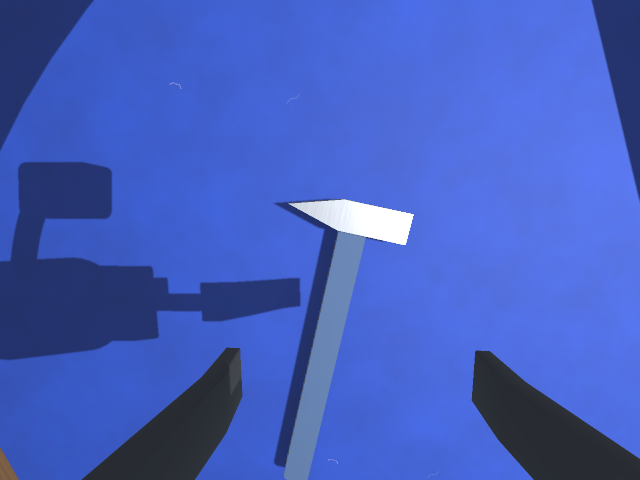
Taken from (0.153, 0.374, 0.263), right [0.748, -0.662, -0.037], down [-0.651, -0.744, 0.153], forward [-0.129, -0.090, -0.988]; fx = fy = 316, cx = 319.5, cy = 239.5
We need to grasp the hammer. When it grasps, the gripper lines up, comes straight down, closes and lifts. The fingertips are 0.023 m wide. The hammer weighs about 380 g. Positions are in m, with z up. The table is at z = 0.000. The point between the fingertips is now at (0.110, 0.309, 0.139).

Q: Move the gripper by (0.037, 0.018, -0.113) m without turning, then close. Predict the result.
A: The fingers miss it, and close on air.

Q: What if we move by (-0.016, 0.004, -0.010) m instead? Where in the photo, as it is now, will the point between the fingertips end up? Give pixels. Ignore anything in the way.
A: (322, 376)

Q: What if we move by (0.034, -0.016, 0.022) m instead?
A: (464, 386)

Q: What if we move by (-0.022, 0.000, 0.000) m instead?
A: (315, 404)

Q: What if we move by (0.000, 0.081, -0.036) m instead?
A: (248, 223)

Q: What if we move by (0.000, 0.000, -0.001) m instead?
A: (355, 373)

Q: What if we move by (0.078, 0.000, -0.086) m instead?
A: (436, 229)
